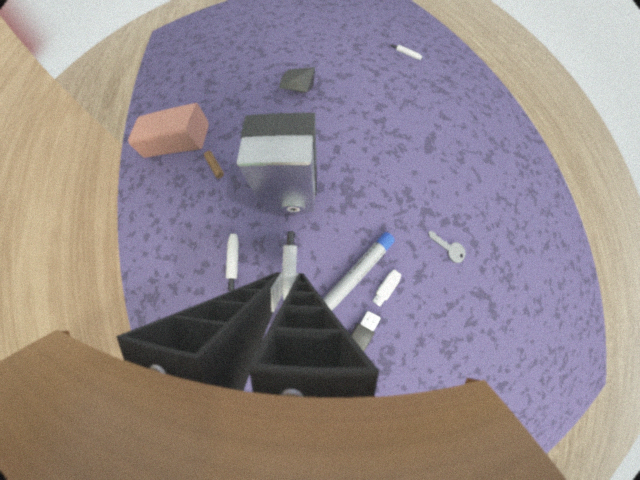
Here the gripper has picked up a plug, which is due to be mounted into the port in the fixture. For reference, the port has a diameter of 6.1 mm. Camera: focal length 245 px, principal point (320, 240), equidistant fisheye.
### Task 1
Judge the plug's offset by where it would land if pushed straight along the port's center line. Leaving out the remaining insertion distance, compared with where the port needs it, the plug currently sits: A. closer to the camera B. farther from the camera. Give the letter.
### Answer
A
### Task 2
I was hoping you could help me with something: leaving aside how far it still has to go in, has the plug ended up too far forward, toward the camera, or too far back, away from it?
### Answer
forward
